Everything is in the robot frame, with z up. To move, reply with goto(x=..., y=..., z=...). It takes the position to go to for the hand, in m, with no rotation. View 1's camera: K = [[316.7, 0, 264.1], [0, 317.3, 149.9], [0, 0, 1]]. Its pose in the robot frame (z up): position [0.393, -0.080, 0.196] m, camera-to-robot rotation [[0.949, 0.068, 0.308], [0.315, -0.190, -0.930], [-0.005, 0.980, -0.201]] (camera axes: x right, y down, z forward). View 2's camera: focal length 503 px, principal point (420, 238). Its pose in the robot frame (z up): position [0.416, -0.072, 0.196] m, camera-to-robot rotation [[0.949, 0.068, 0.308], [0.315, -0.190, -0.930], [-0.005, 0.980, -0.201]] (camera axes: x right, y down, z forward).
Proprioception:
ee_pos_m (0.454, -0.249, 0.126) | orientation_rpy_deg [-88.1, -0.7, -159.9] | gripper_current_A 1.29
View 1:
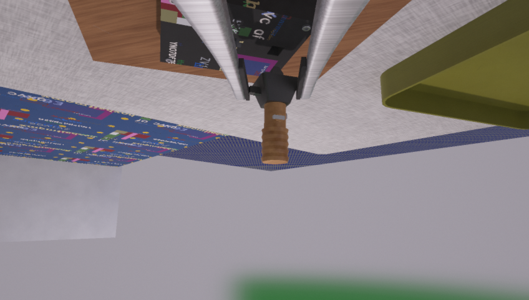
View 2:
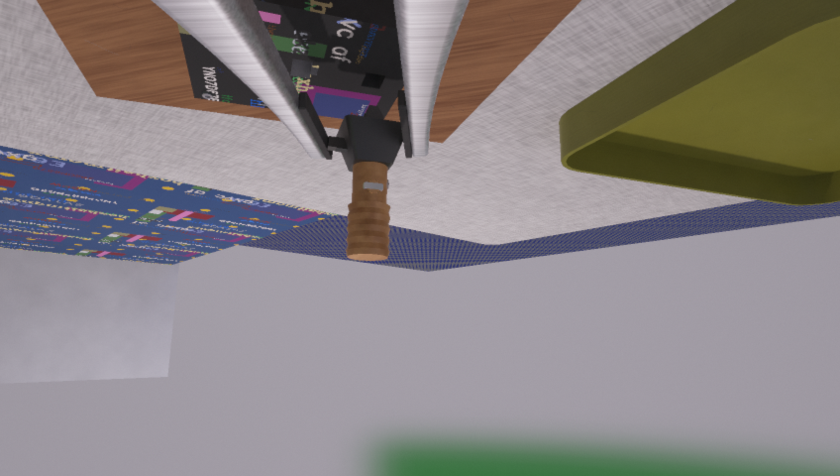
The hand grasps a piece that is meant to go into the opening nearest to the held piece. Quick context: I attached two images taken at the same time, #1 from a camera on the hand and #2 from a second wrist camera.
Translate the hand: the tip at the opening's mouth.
goto(x=0.454, y=-0.249, z=0.115)
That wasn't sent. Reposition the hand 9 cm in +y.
goto(x=0.454, y=-0.159, z=0.126)
